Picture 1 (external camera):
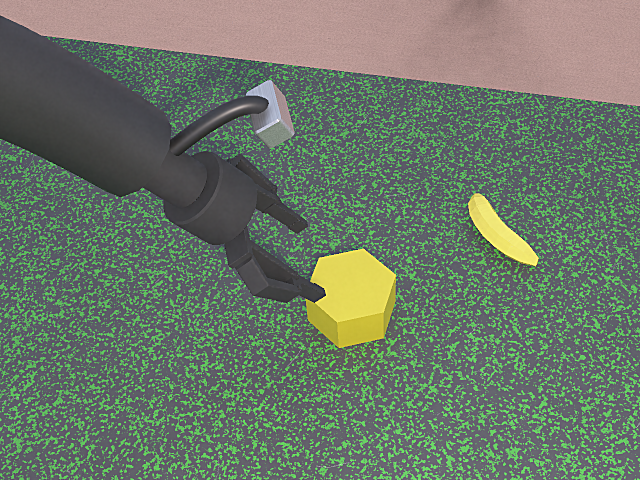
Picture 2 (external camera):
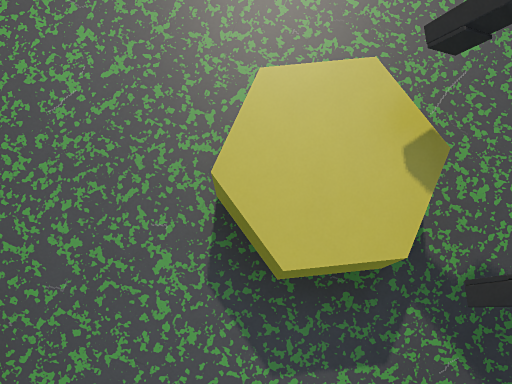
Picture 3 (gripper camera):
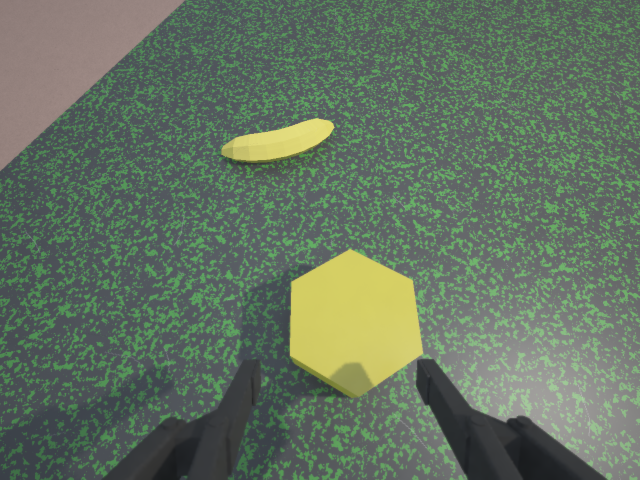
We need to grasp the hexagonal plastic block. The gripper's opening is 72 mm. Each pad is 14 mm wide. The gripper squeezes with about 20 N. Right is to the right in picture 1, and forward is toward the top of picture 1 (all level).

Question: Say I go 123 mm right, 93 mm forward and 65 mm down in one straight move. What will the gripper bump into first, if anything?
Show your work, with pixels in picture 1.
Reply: Path of the gripper's tip: (310, 260) to (435, 221)
Height above the table: 77 mm to 12 mm
After 75 mm, a finger hits the hexagonal plastic block at (375, 281).
Answer: The hexagonal plastic block
